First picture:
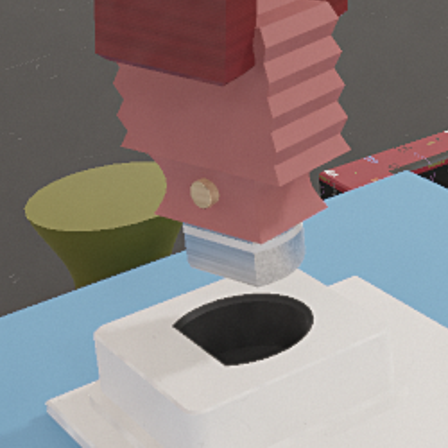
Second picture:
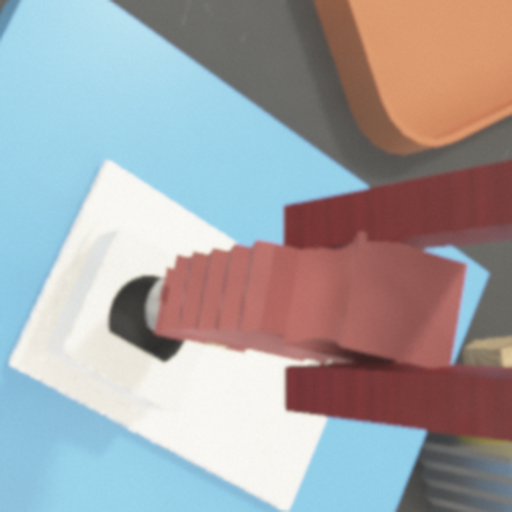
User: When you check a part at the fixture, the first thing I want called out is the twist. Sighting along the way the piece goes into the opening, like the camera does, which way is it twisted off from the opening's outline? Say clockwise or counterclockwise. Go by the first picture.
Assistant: counterclockwise

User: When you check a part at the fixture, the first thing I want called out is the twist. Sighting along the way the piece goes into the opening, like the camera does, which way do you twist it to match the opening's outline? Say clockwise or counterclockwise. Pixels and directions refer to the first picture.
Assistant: clockwise

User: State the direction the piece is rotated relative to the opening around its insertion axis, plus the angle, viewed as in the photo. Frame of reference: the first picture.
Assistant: counterclockwise, 16°

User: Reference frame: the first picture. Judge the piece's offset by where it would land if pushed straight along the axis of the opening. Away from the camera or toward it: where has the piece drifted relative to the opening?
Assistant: Away from it

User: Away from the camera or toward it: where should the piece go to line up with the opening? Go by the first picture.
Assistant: Toward it

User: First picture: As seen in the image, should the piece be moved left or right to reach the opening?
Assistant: Left

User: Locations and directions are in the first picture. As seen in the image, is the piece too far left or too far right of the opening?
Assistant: Too far right

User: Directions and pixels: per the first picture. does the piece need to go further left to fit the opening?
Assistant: yes
